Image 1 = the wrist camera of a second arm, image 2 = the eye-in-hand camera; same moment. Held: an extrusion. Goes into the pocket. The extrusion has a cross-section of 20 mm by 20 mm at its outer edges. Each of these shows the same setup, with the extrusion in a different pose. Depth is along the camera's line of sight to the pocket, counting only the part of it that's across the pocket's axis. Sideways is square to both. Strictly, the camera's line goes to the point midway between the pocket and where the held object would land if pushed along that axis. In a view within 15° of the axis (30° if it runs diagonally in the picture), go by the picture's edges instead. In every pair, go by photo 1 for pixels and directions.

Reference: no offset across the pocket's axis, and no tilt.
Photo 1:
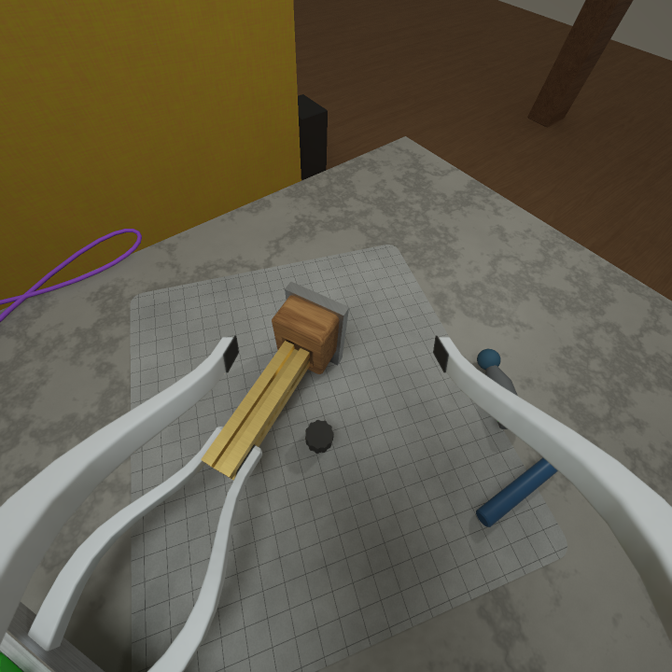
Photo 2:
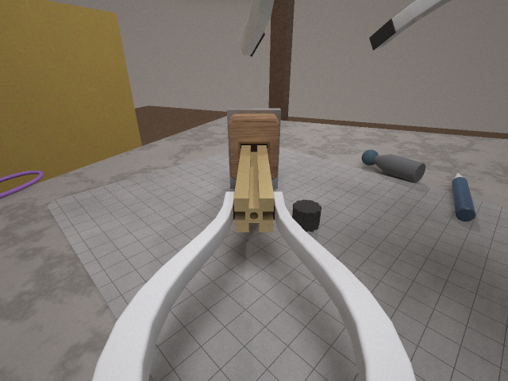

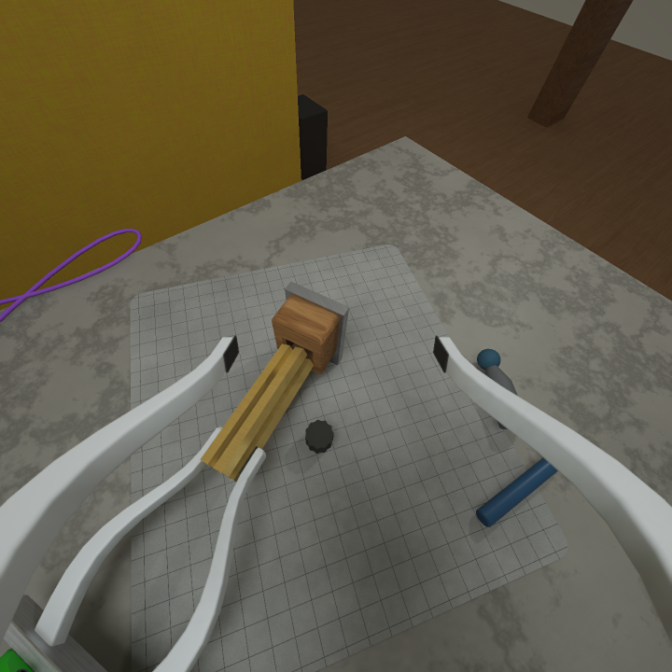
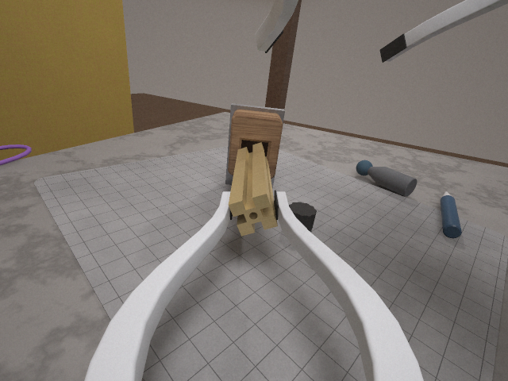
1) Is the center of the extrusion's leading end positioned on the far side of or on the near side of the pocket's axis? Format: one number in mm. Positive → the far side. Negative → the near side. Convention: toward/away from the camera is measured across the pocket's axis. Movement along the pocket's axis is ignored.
2
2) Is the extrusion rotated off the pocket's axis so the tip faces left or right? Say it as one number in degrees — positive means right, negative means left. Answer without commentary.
0
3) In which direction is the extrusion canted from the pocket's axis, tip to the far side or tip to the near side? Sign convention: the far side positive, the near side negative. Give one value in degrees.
0

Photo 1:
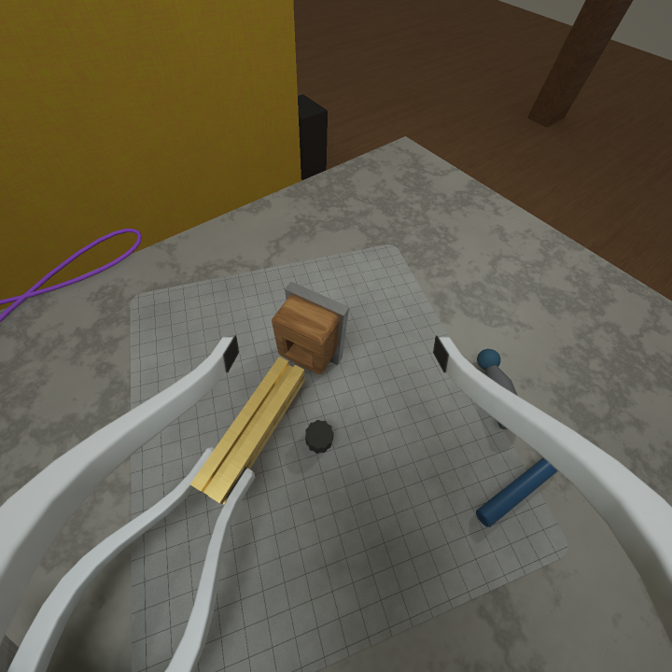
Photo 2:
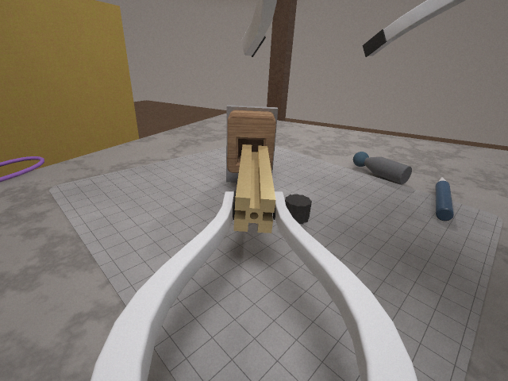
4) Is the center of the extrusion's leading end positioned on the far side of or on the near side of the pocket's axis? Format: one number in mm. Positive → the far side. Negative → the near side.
-1
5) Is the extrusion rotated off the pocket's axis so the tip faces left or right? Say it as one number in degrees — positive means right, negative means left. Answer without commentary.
0
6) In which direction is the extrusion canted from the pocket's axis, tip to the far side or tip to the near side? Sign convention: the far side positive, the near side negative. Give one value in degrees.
0
